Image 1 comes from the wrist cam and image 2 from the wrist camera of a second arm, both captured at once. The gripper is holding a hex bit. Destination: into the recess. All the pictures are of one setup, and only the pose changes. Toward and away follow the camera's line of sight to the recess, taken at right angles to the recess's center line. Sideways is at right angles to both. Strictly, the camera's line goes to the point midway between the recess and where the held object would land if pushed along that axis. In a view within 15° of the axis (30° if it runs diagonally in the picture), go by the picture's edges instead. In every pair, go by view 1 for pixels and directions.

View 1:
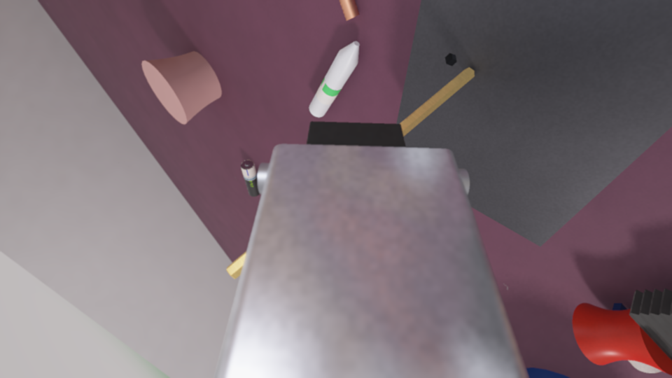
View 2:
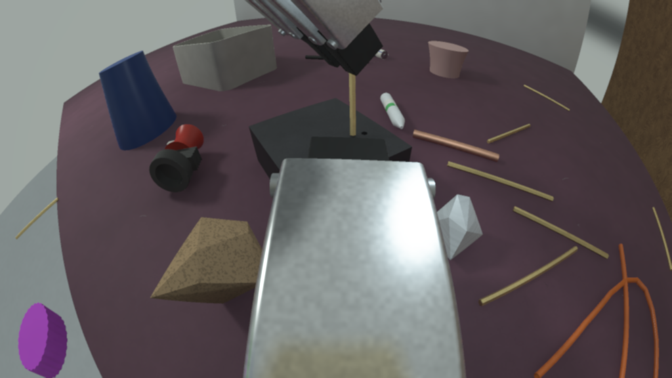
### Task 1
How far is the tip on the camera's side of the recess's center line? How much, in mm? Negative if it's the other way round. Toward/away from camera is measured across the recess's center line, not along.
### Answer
3
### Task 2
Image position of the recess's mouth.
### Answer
(450,59)
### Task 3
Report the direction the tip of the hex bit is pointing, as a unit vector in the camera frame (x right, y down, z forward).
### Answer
[0.74, -0.63, 0.22]

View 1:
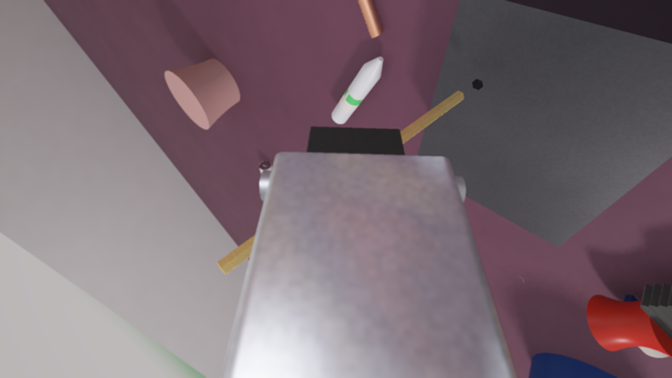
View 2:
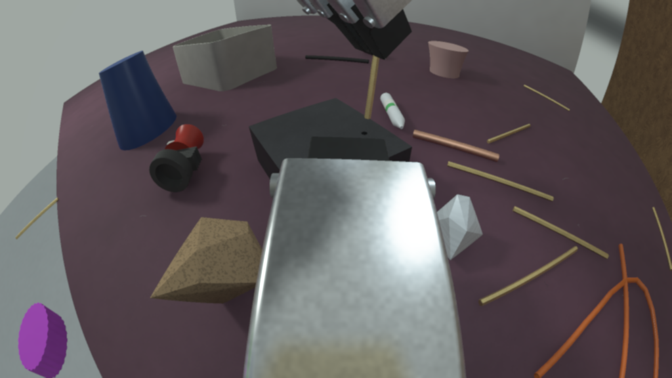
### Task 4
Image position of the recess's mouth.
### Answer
(477,84)
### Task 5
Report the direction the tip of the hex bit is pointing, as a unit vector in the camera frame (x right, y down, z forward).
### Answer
[0.74, -0.55, 0.38]

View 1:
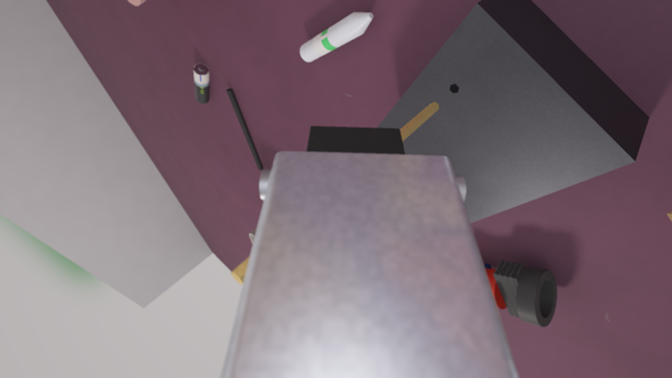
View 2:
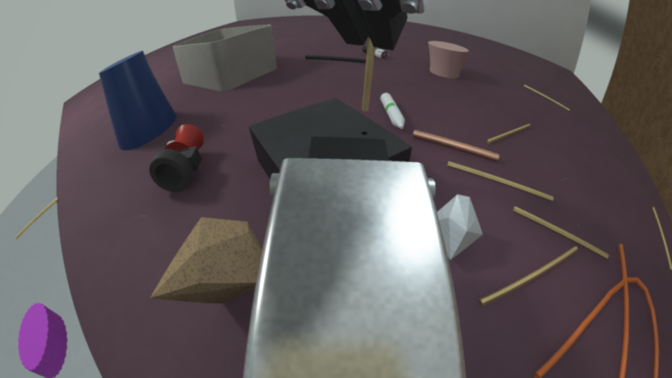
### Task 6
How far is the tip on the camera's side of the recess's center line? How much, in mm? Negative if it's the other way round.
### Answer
0
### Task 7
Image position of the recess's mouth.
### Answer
(454,88)
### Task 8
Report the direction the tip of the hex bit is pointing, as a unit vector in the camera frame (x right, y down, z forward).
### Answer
[0.62, -0.54, 0.56]

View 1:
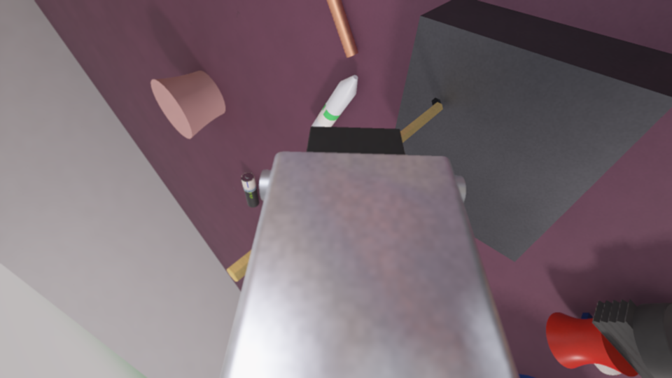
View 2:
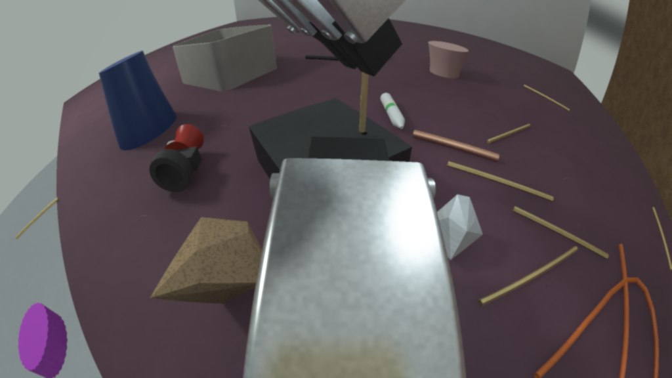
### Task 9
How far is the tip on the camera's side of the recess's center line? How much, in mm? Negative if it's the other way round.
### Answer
1
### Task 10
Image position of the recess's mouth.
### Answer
(436,102)
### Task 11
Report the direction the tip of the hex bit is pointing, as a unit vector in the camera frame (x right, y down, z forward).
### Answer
[0.65, -0.53, 0.54]
